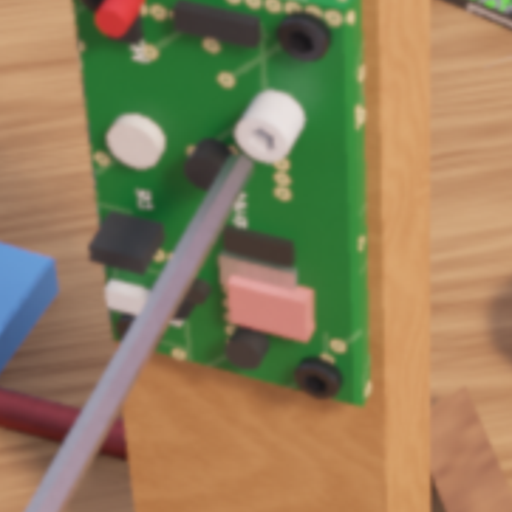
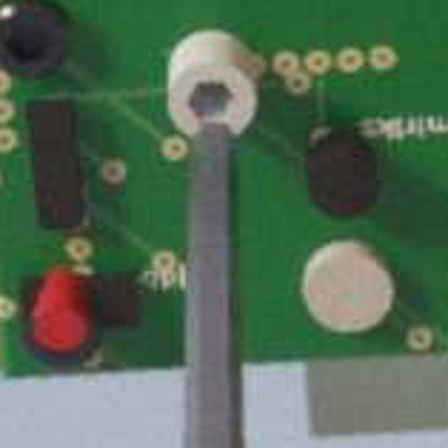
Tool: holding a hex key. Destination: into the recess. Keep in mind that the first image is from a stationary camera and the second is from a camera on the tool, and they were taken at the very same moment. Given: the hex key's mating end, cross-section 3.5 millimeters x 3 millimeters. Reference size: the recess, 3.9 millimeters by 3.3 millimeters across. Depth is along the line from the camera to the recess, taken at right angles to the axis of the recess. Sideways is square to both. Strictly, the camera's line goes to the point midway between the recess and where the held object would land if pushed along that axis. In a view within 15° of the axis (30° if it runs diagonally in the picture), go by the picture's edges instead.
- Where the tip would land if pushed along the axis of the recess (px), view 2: [215, 110]
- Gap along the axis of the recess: 4.4 mm

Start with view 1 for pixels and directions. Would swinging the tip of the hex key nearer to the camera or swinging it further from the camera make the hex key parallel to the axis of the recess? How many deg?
0 deg
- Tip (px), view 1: [242, 163]
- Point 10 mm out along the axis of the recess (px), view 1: [229, 194]
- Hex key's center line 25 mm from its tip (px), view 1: [158, 309]
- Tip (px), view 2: [214, 139]

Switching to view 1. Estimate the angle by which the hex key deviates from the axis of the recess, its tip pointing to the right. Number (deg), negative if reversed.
-1

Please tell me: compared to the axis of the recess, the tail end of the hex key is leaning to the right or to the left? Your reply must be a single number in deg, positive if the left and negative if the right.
-1
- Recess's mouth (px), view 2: [211, 101]
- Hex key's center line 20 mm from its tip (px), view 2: [214, 290]
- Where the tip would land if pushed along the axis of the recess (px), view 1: [256, 140]
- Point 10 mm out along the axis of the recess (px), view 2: [209, 170]
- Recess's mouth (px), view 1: [261, 140]
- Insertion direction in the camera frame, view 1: [0.37, -0.59, 0.71]

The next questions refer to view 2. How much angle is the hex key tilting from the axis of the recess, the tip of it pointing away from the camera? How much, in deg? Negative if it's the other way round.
1

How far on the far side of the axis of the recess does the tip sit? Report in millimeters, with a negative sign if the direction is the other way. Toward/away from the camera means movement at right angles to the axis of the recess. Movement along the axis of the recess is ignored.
0.7

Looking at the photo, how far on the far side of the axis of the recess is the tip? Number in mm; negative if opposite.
0.7
